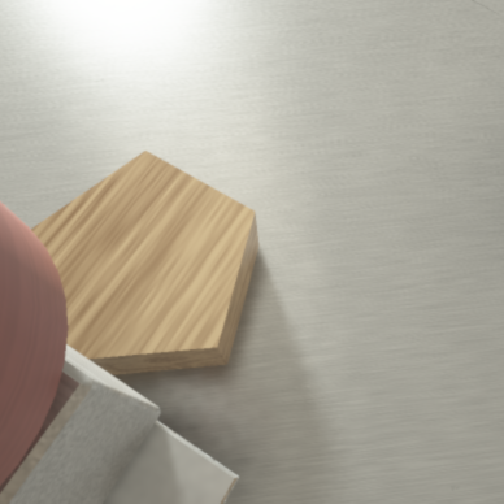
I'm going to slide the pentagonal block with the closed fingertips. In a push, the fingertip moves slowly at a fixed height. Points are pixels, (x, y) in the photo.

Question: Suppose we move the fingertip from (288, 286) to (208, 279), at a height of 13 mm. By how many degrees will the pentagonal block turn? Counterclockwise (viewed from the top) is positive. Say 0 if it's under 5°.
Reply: 0
